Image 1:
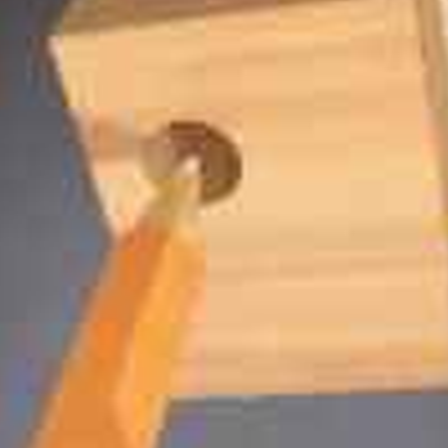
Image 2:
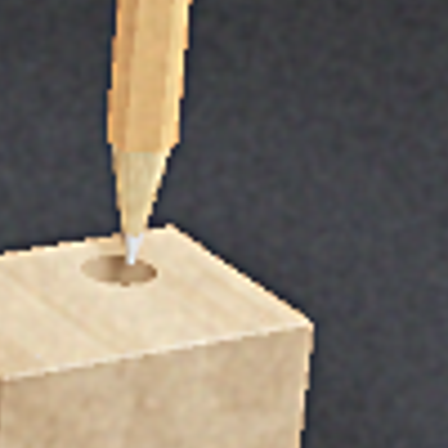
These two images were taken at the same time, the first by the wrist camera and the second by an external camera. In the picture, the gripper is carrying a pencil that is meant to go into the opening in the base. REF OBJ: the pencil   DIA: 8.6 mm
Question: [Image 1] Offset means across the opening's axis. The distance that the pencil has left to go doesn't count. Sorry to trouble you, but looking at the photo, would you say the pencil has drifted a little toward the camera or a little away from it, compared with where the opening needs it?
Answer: toward

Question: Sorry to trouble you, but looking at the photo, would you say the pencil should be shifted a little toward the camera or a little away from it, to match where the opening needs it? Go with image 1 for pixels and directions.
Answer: away
